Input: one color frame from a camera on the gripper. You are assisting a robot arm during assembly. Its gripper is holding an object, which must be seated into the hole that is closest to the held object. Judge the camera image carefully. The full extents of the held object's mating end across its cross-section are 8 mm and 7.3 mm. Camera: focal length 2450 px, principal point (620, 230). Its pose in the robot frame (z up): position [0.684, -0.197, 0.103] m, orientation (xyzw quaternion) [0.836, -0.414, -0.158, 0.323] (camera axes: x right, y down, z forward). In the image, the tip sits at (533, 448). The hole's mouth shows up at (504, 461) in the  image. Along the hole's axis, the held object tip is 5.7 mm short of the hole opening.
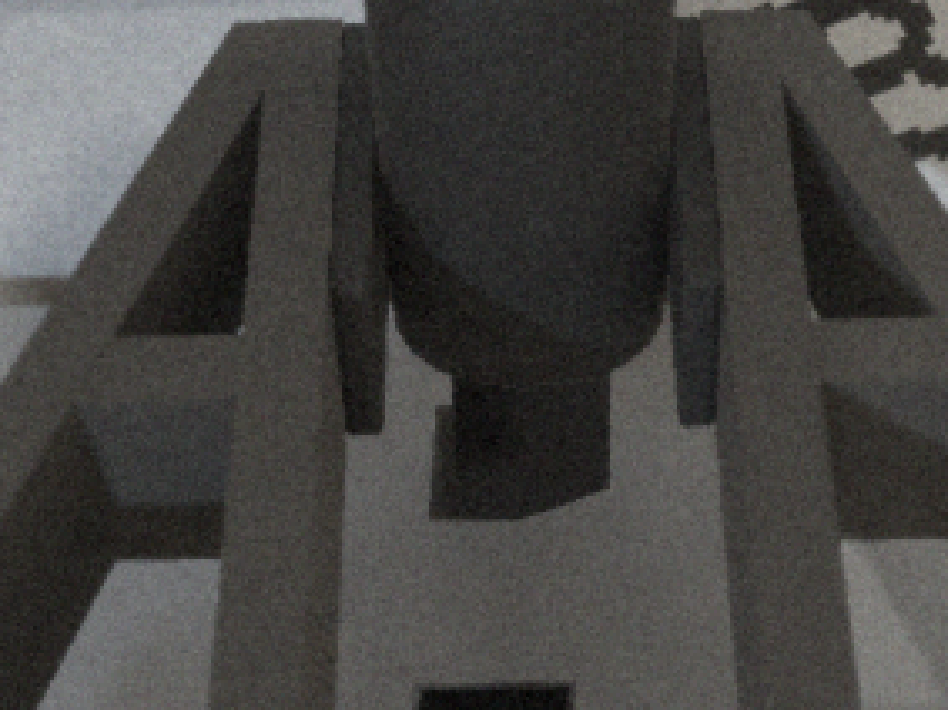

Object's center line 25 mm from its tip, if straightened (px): (517, 52)
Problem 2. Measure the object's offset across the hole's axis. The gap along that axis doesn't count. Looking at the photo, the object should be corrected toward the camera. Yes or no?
No
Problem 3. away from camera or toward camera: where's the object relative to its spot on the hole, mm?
toward camera, 4.5 mm
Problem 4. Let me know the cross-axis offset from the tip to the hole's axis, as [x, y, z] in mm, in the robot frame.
[-1.1, 1.4, -4.4]
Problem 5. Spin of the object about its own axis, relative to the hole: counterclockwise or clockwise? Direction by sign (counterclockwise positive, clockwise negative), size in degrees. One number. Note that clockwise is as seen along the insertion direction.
+2
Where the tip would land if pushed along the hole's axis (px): (536, 524)
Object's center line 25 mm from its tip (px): (523, 83)
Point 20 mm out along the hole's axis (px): (488, 174)
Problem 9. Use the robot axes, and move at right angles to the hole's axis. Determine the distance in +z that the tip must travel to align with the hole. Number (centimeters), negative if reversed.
-0.44
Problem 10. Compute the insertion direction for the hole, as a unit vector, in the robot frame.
[-0.79, -0.61, 0.00]
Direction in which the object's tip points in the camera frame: [-0.01, 0.69, 0.73]
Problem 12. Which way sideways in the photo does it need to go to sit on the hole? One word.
left
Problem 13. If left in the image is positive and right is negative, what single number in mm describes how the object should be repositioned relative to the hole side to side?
+1.5 mm
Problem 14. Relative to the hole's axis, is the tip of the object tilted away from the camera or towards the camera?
Away
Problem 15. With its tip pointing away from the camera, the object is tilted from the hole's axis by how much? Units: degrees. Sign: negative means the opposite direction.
+5
